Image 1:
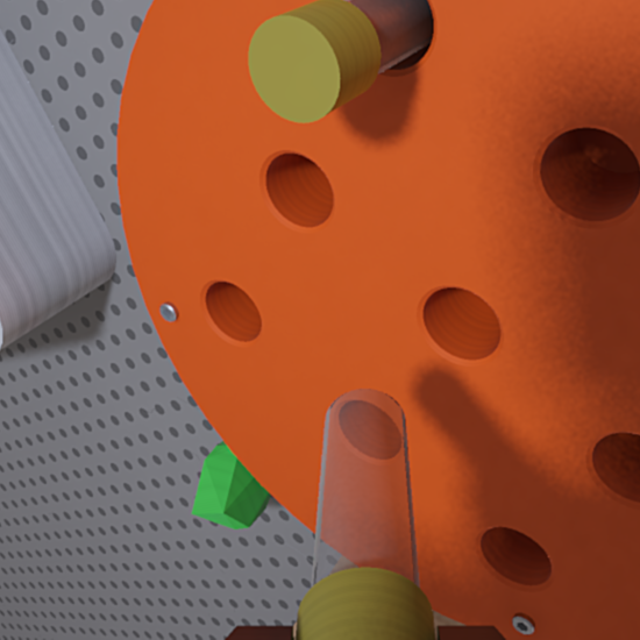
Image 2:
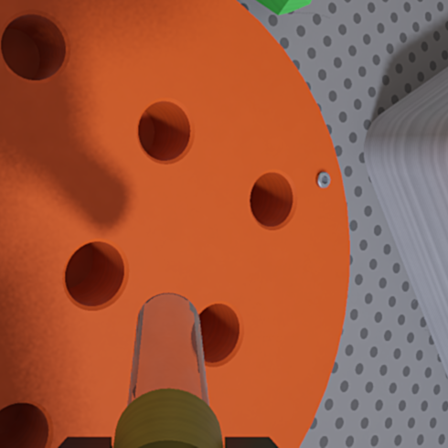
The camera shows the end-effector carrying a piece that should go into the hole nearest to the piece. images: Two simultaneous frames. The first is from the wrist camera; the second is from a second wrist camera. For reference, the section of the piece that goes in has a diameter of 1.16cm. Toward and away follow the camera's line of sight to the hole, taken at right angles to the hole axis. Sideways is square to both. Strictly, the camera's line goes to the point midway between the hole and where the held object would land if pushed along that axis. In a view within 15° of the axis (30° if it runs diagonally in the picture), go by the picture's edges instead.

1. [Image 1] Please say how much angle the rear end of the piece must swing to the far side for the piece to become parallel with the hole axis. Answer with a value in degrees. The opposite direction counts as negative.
22
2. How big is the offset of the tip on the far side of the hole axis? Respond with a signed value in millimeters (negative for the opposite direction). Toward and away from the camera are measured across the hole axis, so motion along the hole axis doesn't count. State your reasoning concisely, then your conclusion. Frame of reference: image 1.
Image 1: tip at [365, 420], hole at [459, 326]
Image 2: tip at [168, 320], hole at [96, 274]
Let g be the gap along the axis, d the offset away from image 1's camera, and s the offset to the right in image 1
s ≈ -2.6 mm
In image 1 it looks 18.8 mm out along the axis: 0.65 g + 0.76 d + 0.01 s = 18.8
In image 2 it looks 2.1 mm across the axis (down is positive): -1.0 d + 0.02 s = 2.1
Solving: g = 31.5 mm, d = -2.2 mm
Answer: -2.2
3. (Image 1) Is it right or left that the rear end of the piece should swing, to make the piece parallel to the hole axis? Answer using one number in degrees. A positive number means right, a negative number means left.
-21
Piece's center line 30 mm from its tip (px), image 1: [365, 579]
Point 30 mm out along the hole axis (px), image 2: [158, 303]
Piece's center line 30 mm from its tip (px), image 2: [168, 414]
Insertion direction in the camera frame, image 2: [-0.48, 0.04, 0.87]
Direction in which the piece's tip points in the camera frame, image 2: [0.00, -0.11, 0.99]
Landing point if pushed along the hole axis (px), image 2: [102, 287]
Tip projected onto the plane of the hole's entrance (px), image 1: [452, 310]
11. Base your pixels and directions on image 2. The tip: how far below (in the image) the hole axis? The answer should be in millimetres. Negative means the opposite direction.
2.0
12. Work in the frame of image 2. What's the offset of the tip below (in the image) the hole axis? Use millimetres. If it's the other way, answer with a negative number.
2.0
